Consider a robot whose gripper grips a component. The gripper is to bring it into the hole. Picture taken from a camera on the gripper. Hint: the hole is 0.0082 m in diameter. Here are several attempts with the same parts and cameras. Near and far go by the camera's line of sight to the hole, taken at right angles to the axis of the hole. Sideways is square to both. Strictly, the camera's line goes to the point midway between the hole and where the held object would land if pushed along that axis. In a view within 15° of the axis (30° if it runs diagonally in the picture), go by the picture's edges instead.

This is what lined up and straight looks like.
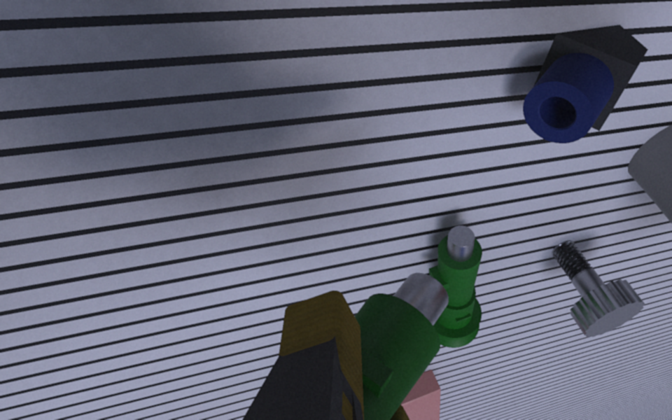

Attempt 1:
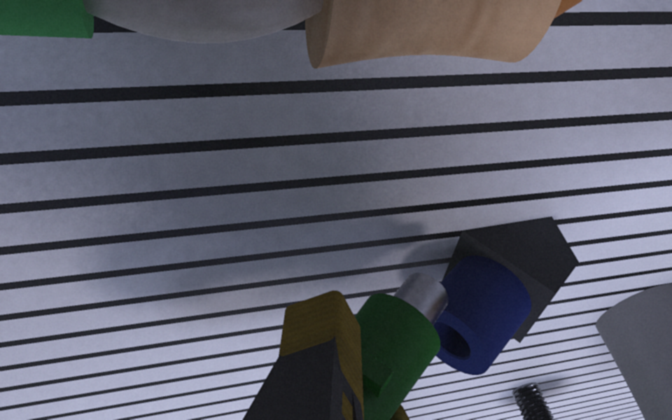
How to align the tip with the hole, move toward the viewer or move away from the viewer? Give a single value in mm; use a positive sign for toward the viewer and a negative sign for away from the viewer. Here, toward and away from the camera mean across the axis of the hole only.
-9.3
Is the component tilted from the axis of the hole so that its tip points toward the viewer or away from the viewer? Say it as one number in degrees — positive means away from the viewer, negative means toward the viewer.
+2
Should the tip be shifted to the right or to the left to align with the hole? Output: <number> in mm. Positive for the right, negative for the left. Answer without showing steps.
+8.3
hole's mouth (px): (449, 340)
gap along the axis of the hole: 0.5 mm

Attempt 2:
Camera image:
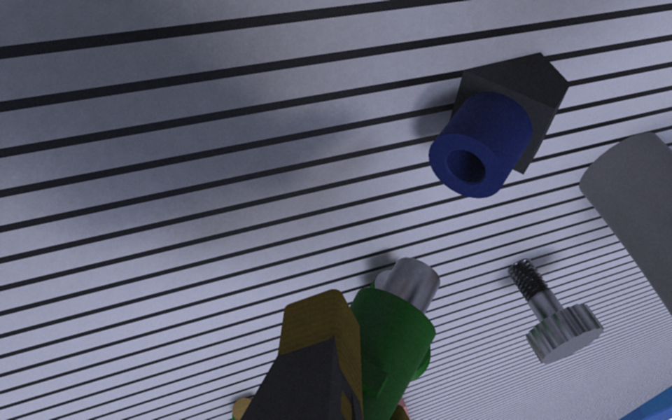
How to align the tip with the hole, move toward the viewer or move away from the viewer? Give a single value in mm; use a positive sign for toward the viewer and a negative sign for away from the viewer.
-3.5
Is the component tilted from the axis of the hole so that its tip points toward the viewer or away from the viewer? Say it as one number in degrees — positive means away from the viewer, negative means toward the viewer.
-5
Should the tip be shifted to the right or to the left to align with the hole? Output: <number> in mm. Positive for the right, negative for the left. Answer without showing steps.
-3.7
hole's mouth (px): (464, 167)
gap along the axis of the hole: 28.1 mm

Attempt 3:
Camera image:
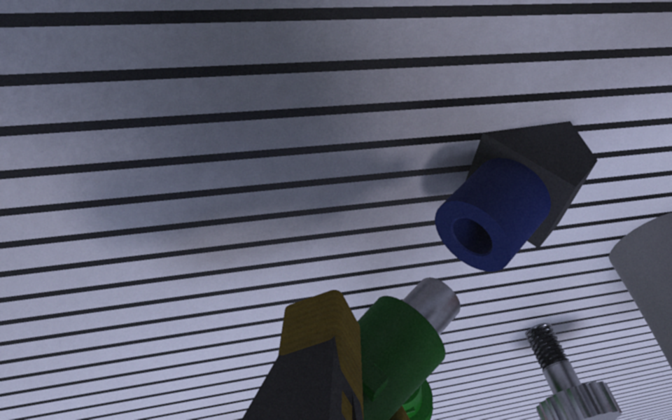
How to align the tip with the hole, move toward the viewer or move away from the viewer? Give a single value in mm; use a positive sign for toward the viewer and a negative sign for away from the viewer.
-2.6
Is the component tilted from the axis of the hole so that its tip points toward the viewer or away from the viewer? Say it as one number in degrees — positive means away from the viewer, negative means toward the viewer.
-1
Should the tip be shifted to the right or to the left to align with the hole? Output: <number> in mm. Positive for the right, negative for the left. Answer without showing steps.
-2.8
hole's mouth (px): (471, 237)
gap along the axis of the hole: 15.1 mm

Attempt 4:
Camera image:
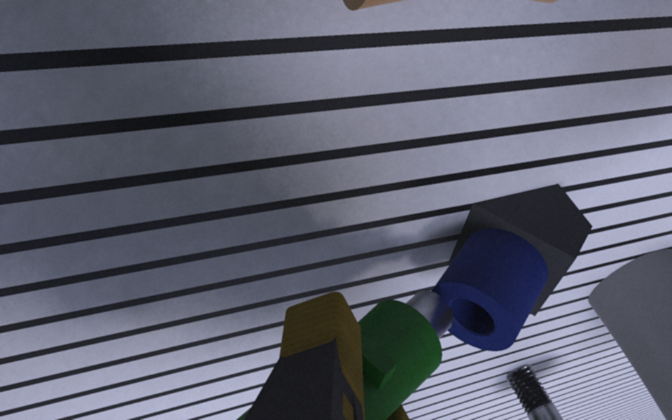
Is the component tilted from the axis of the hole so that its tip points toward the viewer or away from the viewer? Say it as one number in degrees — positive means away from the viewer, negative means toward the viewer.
+10
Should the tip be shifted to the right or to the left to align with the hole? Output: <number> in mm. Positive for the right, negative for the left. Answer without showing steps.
+5.8
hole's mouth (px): (470, 317)
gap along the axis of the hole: 3.0 mm

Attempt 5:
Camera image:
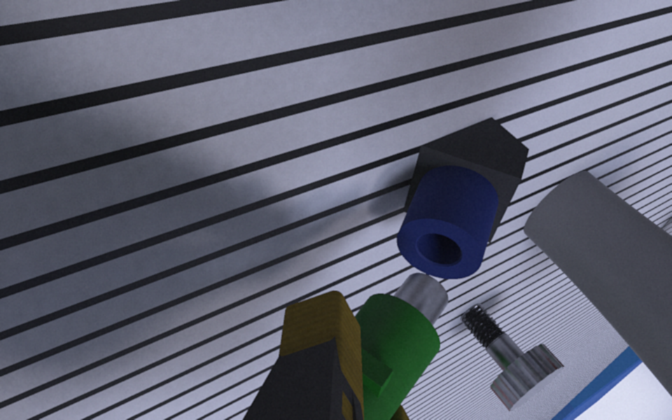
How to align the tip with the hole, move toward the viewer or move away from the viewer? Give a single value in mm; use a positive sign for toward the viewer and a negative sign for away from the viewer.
-1.9
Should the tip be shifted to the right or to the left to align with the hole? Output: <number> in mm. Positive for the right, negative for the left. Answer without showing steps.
-0.6
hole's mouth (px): (438, 250)
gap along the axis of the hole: 10.4 mm

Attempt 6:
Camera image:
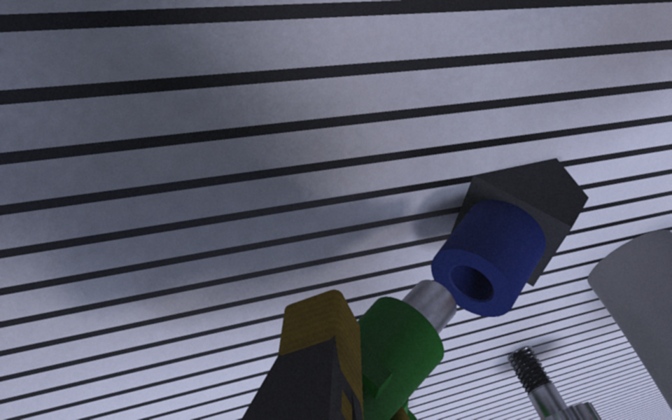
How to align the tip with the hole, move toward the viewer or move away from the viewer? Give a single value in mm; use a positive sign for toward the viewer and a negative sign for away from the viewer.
-3.0
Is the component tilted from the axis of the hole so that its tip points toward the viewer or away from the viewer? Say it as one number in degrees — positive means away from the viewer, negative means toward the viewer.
0
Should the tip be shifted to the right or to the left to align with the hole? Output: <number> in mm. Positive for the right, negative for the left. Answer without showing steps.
+3.3
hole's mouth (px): (470, 284)
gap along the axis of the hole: 8.5 mm

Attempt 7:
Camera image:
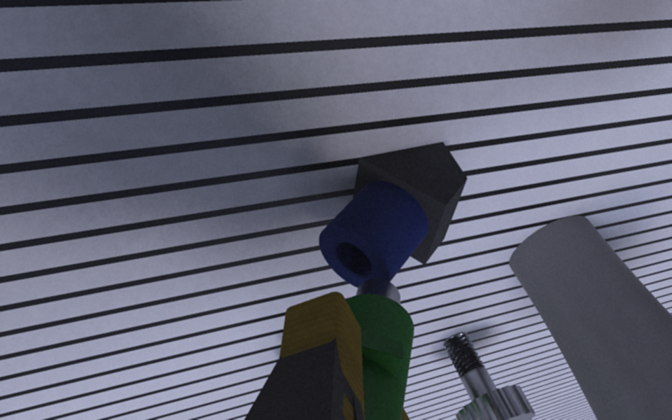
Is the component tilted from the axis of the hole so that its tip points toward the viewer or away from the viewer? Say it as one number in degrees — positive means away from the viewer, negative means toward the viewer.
+25
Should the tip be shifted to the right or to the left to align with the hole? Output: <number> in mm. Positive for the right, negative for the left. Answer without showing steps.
-7.8
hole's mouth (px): (352, 259)
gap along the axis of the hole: 3.8 mm
